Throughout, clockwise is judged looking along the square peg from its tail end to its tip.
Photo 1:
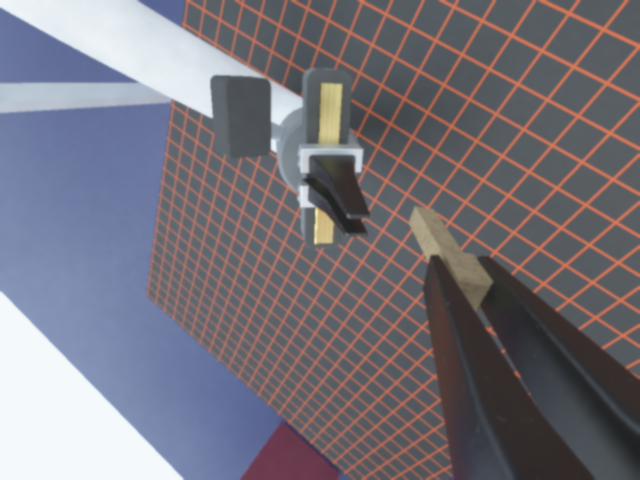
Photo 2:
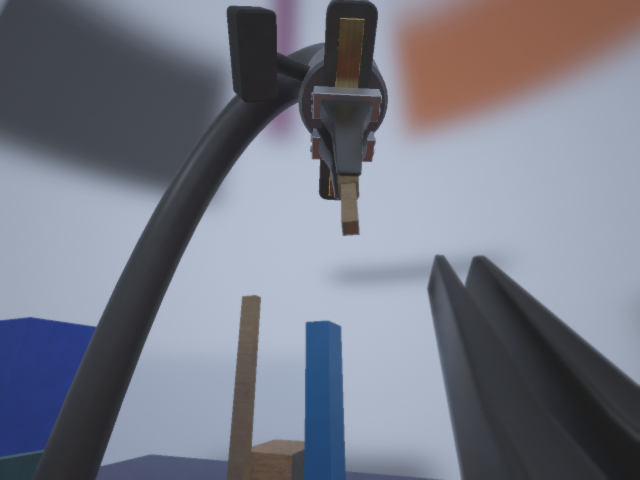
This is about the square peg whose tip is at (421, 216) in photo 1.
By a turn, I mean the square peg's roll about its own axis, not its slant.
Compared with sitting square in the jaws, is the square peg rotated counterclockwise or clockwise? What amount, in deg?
clockwise, 9°

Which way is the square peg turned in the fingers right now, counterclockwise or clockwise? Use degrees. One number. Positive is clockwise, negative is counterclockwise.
9
